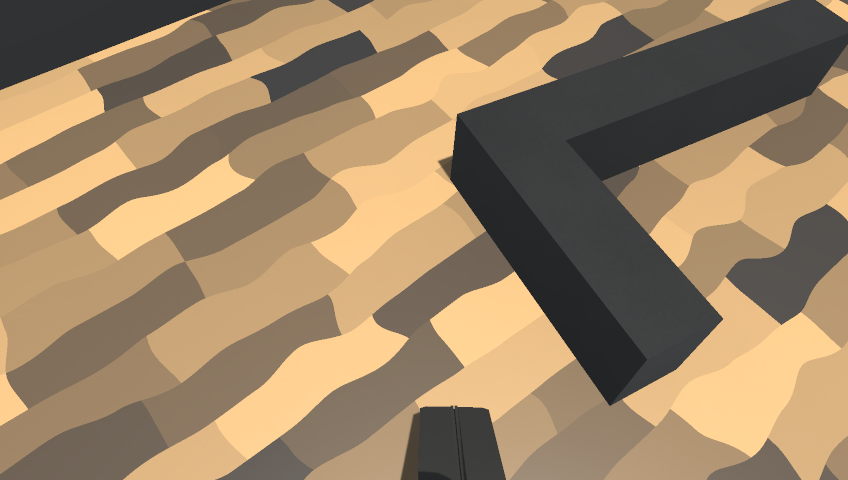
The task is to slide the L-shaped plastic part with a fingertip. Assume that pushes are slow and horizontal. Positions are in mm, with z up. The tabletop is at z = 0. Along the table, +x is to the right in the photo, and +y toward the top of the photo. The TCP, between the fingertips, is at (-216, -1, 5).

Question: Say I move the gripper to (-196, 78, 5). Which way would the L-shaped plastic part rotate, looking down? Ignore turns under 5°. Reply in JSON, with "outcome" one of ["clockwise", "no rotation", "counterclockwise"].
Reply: {"outcome": "clockwise"}

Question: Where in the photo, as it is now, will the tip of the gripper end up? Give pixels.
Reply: (512, 141)

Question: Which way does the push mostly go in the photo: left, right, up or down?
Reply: up
